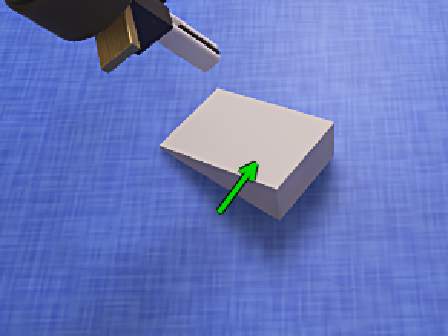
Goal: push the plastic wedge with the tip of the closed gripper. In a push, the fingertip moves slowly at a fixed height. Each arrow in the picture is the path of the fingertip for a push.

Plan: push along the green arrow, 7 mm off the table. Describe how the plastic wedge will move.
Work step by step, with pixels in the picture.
The push goes from [219, 211] to [254, 165].
In the picture, it goes mostly up.
The center of mass is at [262, 150].
The push's line passes through the center of mass.
Pushing up, through the center of mass, slides it with almost no turn.
Answer: It slides along with almost no turn.
